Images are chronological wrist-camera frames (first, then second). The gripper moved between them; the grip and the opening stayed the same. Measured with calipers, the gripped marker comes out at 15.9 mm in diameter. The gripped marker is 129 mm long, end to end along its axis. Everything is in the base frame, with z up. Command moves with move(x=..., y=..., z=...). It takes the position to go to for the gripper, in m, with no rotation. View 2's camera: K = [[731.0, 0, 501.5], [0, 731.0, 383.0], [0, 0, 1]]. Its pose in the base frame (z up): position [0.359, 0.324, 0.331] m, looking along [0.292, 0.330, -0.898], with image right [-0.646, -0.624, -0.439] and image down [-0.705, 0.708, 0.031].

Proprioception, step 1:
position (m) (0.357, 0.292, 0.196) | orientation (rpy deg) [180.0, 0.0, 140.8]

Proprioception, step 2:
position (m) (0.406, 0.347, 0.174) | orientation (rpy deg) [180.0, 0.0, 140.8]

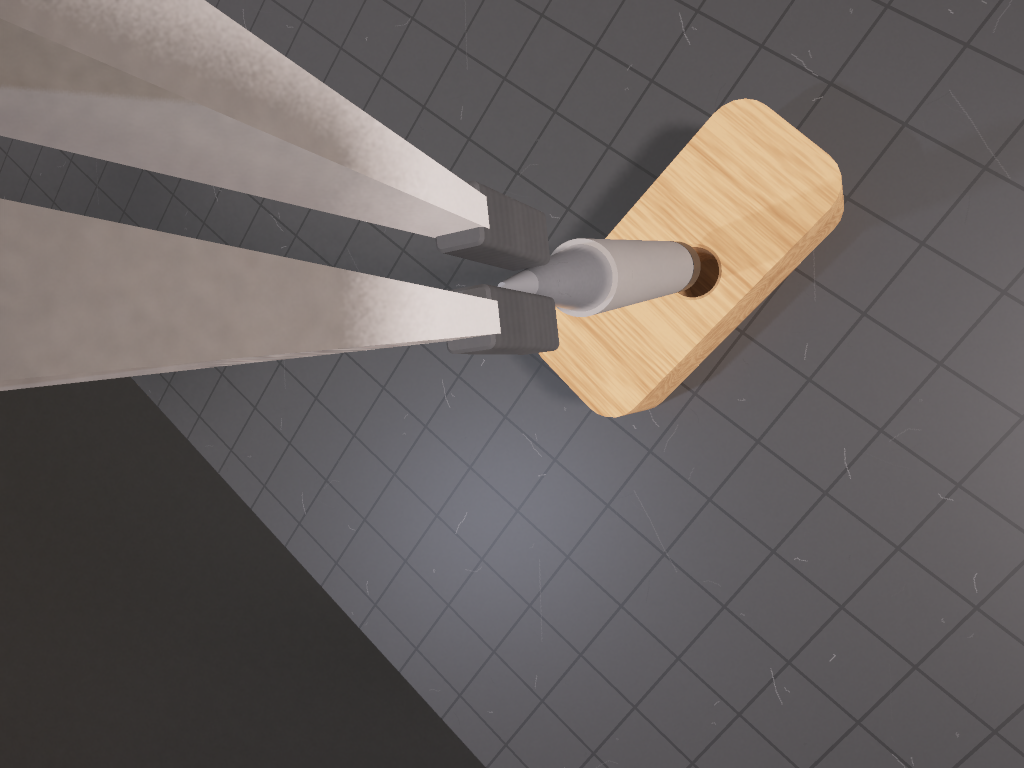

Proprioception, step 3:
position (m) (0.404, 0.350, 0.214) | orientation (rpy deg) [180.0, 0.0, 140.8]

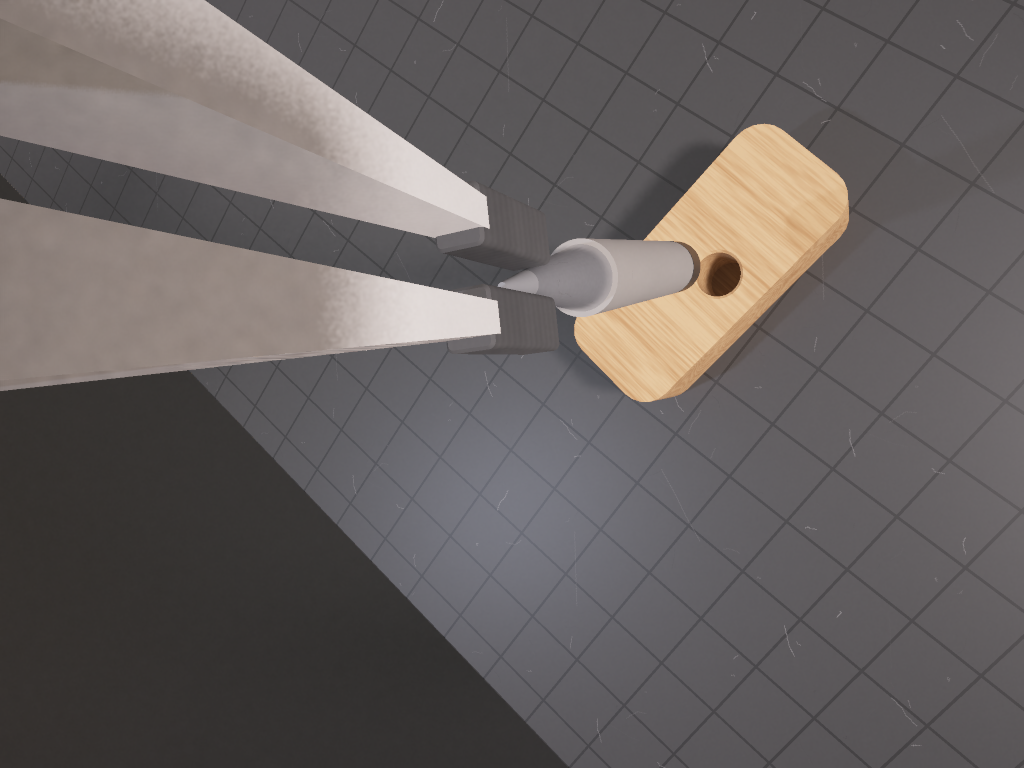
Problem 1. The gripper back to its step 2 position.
move(x=0.406, y=0.347, z=0.174)

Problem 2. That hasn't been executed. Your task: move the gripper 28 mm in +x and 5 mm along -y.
move(x=0.432, y=0.345, z=0.214)
